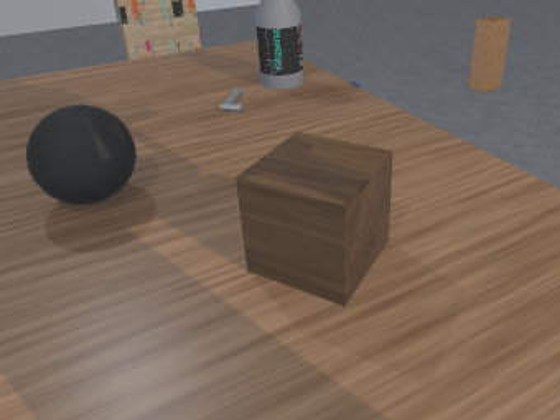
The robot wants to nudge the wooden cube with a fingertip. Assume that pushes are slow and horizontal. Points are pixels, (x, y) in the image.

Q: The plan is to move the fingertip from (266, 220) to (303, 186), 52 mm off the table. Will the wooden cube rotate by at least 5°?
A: No.
